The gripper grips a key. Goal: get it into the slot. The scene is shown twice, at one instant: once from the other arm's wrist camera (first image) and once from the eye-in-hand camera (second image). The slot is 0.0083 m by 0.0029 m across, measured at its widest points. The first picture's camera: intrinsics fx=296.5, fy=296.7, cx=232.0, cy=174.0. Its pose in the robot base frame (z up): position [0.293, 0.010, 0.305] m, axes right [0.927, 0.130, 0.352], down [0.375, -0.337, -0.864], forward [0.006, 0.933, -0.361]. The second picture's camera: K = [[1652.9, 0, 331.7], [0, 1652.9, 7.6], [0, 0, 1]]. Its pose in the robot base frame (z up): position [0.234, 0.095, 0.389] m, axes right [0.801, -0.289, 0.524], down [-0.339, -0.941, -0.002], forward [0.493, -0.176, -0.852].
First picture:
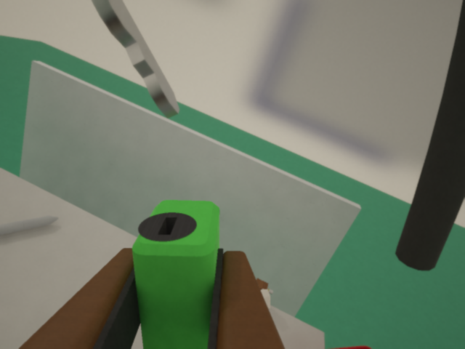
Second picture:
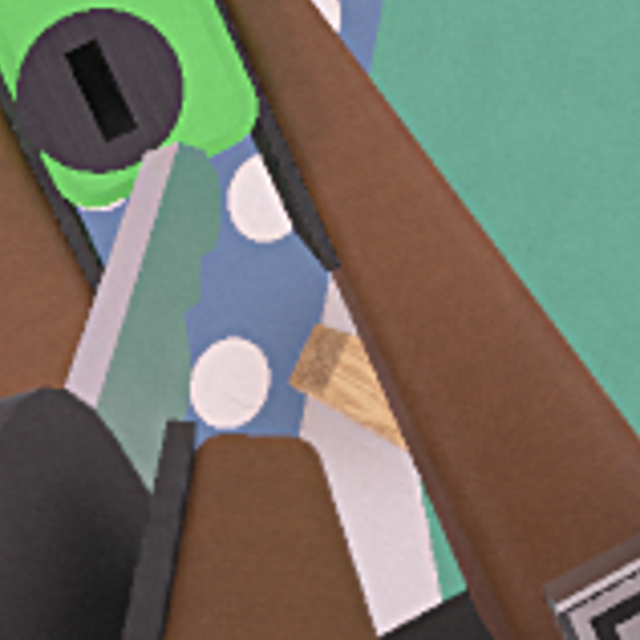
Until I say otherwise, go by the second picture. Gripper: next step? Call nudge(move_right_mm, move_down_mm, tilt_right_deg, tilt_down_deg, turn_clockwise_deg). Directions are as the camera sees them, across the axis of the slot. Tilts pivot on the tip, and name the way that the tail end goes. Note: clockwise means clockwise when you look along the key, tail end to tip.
nudge(-3.9, -1.0, 17, -22, 1)
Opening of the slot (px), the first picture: (168, 225)
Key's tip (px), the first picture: (173, 114)
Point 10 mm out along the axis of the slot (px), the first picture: (165, 187)
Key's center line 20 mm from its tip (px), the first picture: (113, 10)
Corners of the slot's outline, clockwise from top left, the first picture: (165, 217), (177, 217), (170, 235), (157, 234)
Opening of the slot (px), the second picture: (101, 91)
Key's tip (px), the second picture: (195, 168)
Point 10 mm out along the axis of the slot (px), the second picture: (112, 112)
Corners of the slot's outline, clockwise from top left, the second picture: (63, 53), (96, 38), (138, 127), (106, 143)
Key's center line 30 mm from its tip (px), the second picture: (100, 496)
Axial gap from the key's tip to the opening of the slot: 0.0271 m
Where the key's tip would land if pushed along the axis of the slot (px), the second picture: (148, 101)
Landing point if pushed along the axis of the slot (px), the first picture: (179, 231)
